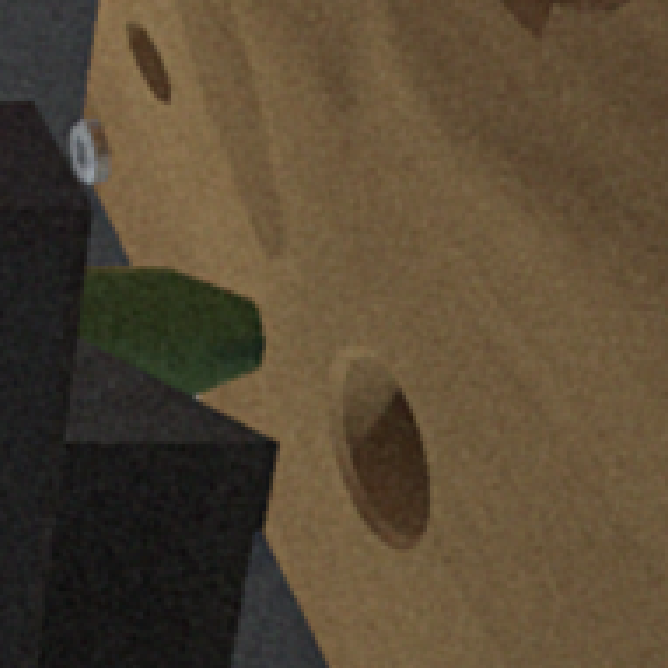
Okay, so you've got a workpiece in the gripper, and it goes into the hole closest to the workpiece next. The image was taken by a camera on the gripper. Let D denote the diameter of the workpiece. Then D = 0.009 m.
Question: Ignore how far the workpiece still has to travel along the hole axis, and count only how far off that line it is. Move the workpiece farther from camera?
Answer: No
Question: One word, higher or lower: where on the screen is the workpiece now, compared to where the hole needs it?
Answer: higher
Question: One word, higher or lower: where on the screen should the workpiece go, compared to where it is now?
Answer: lower
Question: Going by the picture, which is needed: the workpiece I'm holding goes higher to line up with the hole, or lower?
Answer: lower
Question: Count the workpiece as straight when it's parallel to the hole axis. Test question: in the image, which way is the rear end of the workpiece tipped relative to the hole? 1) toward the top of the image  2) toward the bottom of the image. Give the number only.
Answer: 1
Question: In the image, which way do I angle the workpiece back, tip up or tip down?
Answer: Tip up
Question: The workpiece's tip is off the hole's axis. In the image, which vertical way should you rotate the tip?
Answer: Up
